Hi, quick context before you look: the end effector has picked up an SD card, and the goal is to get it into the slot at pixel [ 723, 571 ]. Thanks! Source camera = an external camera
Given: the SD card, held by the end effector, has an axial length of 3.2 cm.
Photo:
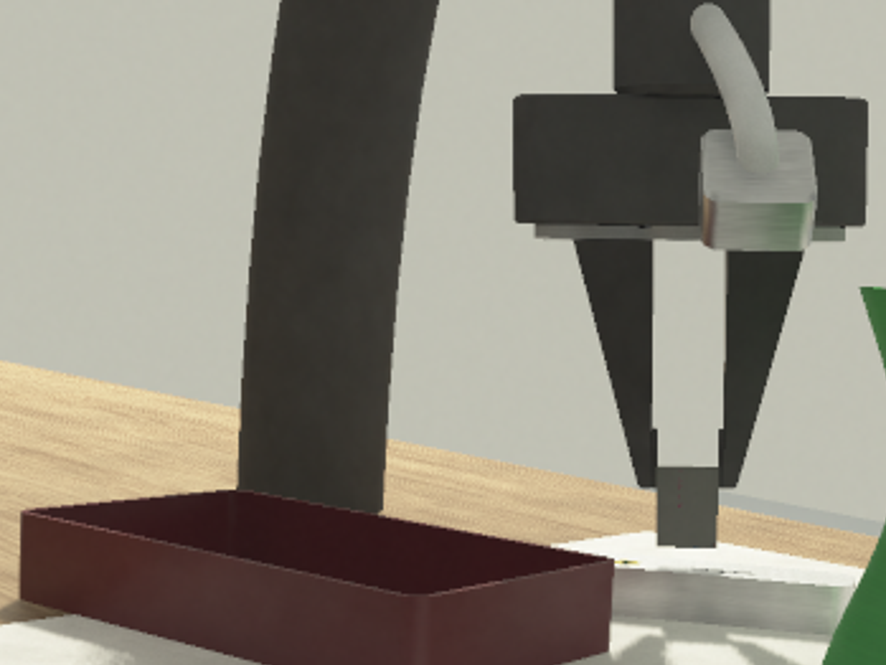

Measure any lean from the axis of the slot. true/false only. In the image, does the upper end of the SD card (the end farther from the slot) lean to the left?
true
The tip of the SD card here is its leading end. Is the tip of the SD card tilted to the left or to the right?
The tip is tilted to the right.
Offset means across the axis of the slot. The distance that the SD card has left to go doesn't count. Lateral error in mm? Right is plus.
-15.0 mm
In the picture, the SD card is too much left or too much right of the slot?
Too much left
